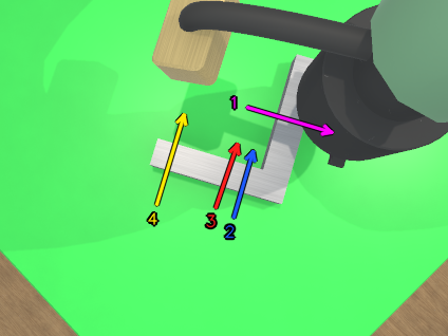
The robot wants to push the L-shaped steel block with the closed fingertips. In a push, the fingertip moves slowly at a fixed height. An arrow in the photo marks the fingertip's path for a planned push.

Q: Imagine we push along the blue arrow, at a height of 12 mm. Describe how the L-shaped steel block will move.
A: It slides along with almost no turn.
